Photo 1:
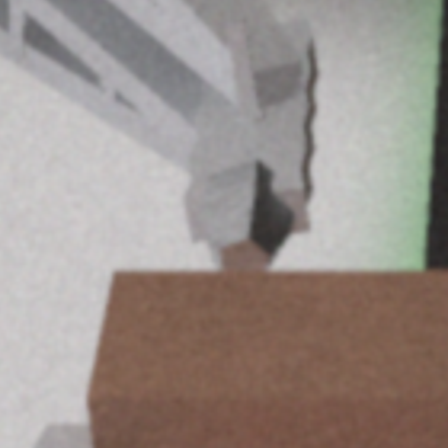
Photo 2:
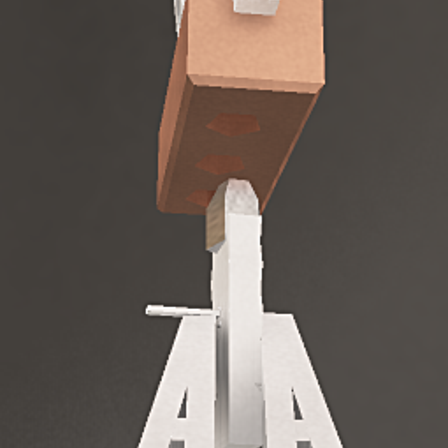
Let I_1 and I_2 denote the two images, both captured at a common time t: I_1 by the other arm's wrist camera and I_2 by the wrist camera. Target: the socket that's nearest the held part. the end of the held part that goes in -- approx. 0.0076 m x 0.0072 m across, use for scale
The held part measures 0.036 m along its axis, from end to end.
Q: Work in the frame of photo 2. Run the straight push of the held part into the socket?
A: No. Turn the held part 6° counterclockwise, as seen from its back end. Move the held part 4 mm away from the camera. Then slide it straight in.

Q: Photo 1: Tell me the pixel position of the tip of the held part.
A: [243, 259]

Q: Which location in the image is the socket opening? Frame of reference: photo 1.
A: [285, 348]

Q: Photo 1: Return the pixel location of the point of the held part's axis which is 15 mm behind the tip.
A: [252, 161]

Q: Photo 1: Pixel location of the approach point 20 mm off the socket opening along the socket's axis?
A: [298, 204]

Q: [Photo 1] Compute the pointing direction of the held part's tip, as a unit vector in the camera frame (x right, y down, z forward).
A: [0.02, 0.58, -0.82]

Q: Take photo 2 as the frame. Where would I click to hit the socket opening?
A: [234, 124]

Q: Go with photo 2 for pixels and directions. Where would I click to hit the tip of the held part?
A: [235, 184]

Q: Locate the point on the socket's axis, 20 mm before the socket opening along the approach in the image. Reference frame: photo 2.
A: [234, 254]

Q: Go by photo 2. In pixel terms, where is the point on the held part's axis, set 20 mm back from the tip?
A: [236, 324]

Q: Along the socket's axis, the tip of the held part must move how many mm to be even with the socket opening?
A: 11 mm

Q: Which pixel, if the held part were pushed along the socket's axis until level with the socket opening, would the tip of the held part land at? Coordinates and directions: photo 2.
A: [235, 112]

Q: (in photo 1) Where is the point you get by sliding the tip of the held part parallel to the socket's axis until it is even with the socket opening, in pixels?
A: [232, 344]

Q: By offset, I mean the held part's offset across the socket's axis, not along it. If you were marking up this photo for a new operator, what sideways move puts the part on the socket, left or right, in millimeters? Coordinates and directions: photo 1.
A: Right, 4 mm

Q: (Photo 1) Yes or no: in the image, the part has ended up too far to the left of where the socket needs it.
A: Yes
